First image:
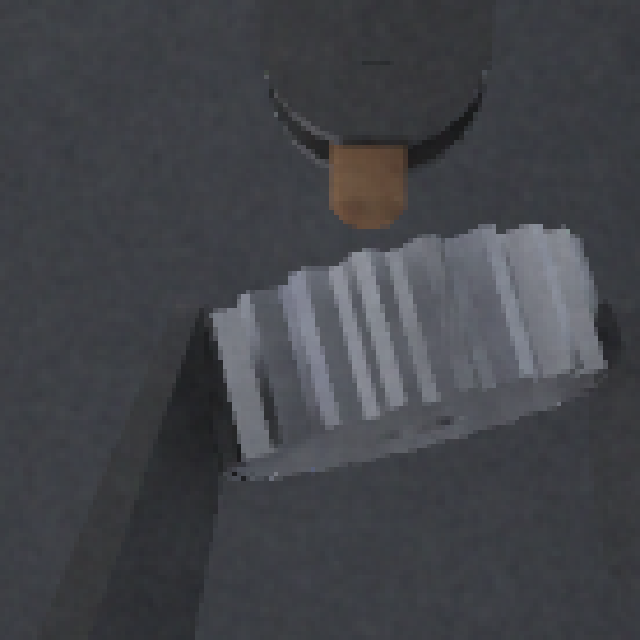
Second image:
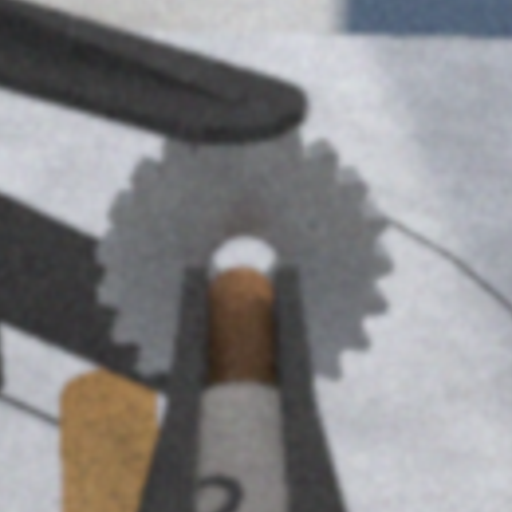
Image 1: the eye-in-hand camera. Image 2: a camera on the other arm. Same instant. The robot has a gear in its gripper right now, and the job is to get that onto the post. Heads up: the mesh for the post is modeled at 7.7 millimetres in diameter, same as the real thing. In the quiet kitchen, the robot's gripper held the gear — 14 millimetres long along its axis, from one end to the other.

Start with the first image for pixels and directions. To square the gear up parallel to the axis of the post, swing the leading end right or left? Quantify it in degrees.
14° right

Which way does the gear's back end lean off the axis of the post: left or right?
right

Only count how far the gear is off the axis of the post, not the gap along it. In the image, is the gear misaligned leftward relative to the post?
No

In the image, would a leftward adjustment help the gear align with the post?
Yes

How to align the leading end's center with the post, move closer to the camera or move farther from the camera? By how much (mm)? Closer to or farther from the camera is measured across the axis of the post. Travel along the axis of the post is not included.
0.5 mm closer

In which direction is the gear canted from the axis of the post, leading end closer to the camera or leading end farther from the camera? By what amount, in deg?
1° farther
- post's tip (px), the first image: (368,222)
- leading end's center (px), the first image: (387,295)
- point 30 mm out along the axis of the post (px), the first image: (368,524)
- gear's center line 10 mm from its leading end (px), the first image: (412,391)
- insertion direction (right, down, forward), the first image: [-0.01, -0.97, 0.25]
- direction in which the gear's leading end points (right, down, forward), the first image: [-0.25, -0.93, 0.25]
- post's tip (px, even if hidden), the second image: (241,285)
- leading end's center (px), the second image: (245,271)
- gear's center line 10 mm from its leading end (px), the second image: (244,254)
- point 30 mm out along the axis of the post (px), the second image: (240,189)
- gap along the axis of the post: 7.4 mm
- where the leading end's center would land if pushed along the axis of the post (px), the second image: (245,299)
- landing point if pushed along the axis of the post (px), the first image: (387,224)
